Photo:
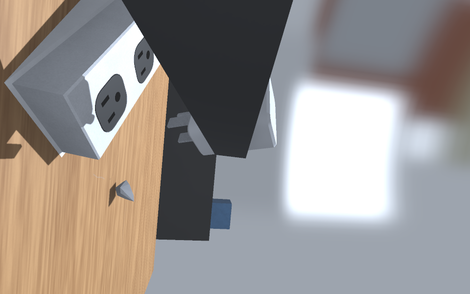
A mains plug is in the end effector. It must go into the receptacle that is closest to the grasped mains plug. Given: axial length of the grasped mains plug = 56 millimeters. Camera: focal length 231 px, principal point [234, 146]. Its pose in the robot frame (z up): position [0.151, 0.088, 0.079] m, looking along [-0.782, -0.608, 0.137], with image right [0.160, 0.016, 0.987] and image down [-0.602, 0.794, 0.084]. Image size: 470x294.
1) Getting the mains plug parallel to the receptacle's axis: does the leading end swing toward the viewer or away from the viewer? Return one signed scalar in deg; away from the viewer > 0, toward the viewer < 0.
-17

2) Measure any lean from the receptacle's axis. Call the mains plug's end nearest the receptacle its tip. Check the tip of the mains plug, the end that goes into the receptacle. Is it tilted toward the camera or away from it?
Away from it

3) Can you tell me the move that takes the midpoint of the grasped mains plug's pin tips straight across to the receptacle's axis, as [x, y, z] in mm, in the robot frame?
[3.3, -2.2, 0.4]

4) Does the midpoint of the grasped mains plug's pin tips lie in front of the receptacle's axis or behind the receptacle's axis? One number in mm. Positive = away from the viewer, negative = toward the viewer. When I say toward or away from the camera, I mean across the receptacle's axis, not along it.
1

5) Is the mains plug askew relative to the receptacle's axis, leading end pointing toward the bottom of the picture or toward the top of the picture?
down

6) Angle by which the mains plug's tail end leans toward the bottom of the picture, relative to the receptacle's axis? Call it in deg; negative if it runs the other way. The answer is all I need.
-20

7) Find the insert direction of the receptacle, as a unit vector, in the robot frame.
[0.00, -0.17, -0.99]

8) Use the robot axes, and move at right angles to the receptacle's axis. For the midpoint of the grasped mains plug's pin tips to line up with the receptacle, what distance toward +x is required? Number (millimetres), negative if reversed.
3

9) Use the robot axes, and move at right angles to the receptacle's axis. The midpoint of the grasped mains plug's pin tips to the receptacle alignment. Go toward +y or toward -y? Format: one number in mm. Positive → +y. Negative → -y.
-2
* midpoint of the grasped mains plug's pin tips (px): [176, 124]
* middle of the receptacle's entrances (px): [112, 103]
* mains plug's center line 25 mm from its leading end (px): [216, 118]
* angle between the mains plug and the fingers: 74°
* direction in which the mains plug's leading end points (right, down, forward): [-0.96, 0.11, 0.27]
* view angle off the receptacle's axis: 63°
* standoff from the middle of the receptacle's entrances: 37 mm
